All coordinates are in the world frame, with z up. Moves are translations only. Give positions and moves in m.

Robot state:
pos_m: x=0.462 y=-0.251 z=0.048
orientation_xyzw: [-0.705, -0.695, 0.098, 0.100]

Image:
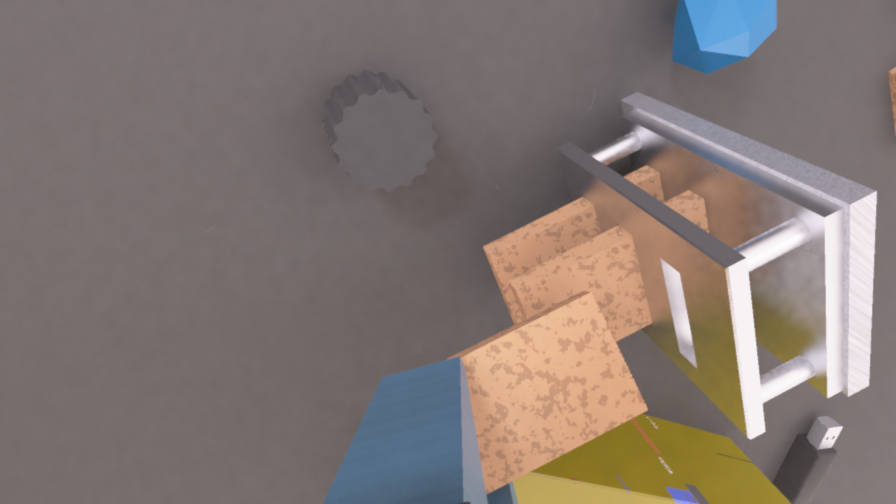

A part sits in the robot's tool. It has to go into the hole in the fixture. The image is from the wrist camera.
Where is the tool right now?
x=0.462 y=-0.251 z=0.048
